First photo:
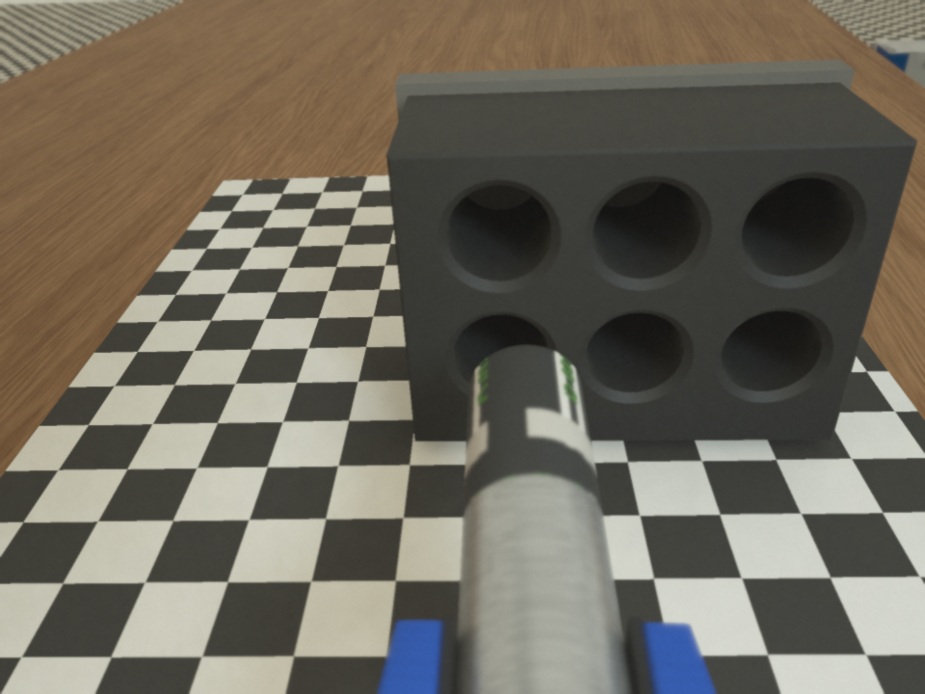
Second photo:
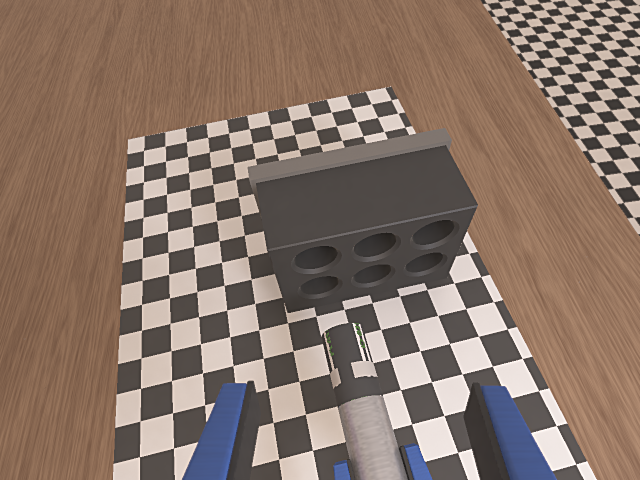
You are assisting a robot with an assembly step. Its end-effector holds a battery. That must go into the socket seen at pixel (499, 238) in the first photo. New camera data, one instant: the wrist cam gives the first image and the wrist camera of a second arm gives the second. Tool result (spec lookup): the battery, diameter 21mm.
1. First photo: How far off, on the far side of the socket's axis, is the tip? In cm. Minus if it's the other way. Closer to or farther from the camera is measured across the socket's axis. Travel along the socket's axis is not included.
1.50
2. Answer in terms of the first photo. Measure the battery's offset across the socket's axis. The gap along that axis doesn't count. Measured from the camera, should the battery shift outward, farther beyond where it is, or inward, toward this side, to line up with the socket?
Inward
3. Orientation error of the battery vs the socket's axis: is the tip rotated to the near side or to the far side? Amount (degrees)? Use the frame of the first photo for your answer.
1° to the far side
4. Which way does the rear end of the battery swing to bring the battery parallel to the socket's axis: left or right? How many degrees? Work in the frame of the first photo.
1° left
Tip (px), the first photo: (524, 391)
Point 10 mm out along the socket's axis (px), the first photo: (498, 260)
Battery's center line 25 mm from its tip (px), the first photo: (530, 483)
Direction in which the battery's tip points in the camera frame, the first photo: [0.03, -0.54, 0.84]
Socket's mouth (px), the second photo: (316, 260)
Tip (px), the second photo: (341, 331)
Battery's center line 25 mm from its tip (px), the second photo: (355, 382)
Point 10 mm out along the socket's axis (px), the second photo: (320, 277)
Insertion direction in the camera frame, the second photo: [-0.21, -0.81, 0.54]
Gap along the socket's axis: 3.39 cm
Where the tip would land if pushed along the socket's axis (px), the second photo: (327, 272)
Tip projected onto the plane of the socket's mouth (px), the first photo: (521, 299)
